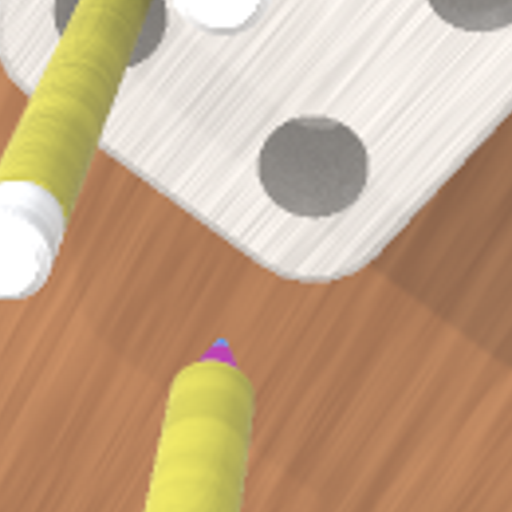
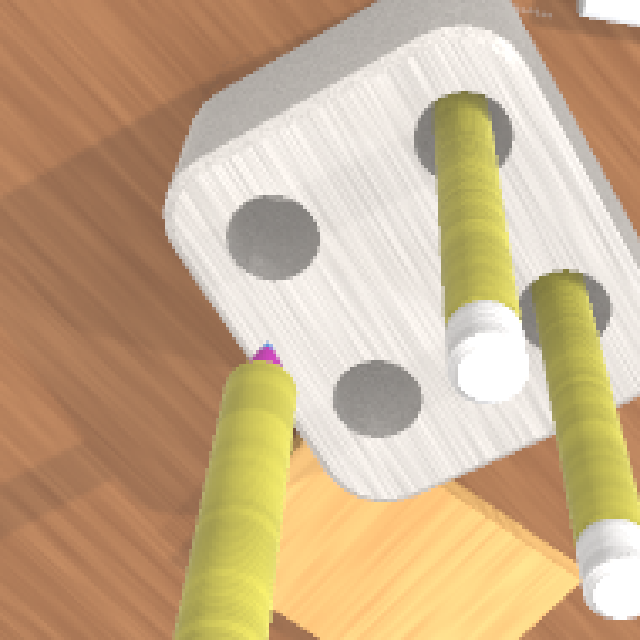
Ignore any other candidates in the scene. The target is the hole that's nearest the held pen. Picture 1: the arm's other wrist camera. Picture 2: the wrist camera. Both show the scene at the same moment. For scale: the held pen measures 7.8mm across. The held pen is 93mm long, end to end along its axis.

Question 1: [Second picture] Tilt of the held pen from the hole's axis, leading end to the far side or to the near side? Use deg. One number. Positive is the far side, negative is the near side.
0
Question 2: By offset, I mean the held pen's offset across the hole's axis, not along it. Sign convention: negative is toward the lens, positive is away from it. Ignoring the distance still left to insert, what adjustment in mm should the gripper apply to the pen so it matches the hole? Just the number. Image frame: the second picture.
7
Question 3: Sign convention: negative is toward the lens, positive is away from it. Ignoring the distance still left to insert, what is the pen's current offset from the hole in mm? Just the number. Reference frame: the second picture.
-7
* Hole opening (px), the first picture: (313,167)
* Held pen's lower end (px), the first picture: (222,342)
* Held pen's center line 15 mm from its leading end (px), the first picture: (208,422)
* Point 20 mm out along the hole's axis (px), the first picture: (306,240)
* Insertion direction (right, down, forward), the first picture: [0.11, -0.47, 0.88]
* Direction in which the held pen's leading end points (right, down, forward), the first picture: [0.11, -0.47, 0.88]
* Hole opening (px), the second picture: (272,238)
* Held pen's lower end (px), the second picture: (268,345)
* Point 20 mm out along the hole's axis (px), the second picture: (261,302)
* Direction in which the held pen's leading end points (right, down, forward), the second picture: [0.11, -0.47, 0.88]
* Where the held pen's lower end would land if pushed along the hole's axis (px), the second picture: (292,195)
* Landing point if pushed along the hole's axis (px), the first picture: (252,164)
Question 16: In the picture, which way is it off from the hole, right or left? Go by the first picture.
left
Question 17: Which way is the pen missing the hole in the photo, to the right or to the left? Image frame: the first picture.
It's missing it to the left.
